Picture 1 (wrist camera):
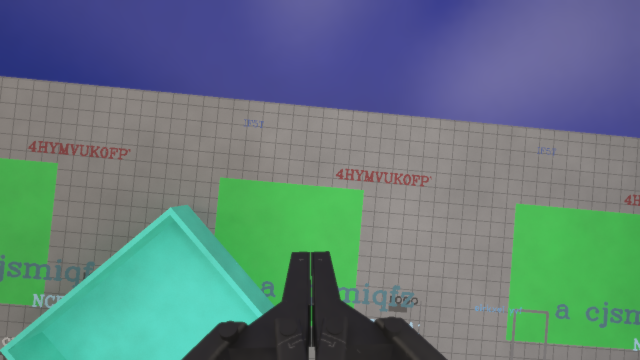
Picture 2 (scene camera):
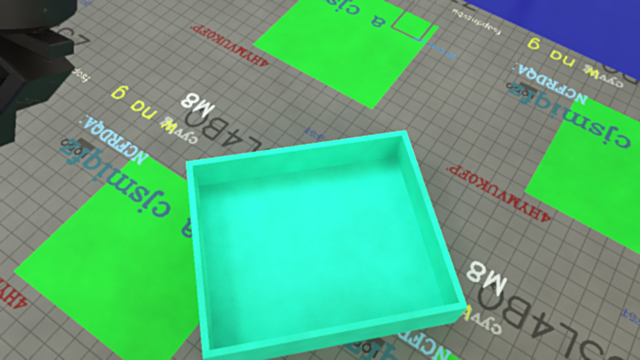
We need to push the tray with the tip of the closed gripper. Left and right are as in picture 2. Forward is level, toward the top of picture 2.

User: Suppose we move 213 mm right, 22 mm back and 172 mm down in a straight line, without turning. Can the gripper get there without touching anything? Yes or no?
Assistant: No
